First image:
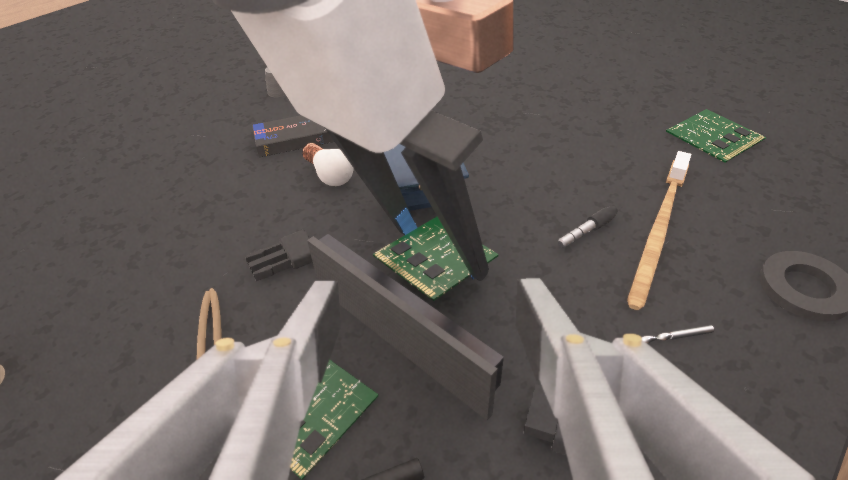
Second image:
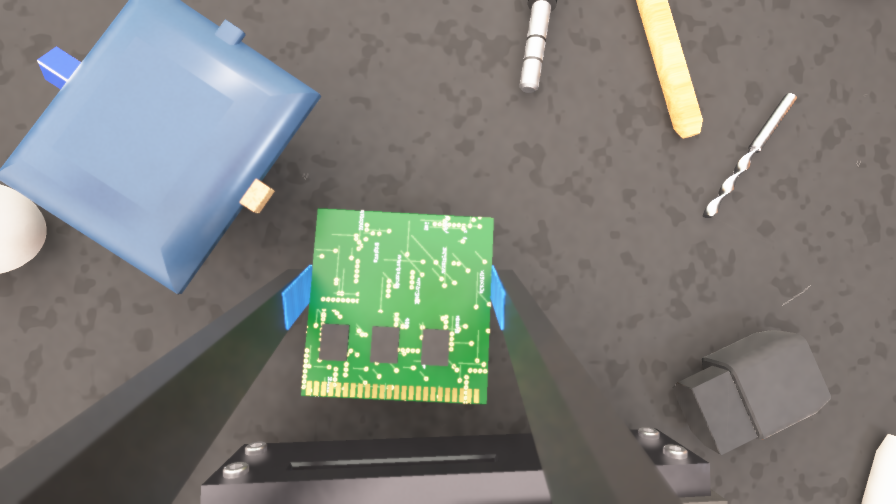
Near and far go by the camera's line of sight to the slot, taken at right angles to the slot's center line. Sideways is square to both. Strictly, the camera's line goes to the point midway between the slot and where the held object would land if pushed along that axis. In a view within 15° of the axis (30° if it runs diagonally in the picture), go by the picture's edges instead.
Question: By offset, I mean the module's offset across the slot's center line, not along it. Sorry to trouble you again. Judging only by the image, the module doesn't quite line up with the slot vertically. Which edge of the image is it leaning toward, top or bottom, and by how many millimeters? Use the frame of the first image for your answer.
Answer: Bottom, 3.9 mm
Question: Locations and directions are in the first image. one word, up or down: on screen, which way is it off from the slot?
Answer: down
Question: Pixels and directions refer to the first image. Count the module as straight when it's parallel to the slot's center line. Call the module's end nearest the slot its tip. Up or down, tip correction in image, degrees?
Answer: Down 5.7°
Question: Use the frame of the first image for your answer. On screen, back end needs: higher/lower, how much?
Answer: Higher, 5.7°
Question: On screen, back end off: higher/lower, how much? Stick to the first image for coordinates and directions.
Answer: Lower, 5.7°
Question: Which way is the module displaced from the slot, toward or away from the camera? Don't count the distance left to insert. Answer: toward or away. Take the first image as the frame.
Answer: away
